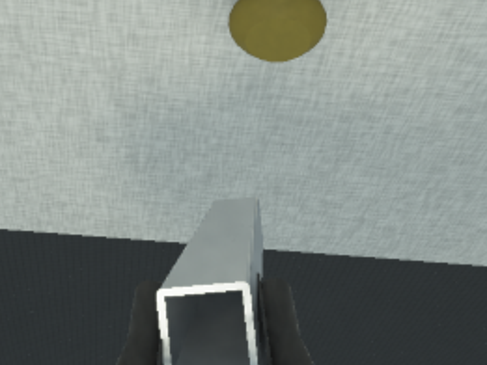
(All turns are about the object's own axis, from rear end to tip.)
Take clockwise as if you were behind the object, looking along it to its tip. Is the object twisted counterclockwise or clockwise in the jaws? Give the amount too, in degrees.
Counterclockwise, 5 degrees

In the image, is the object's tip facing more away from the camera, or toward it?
Away

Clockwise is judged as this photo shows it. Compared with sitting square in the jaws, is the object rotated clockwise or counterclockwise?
Counterclockwise
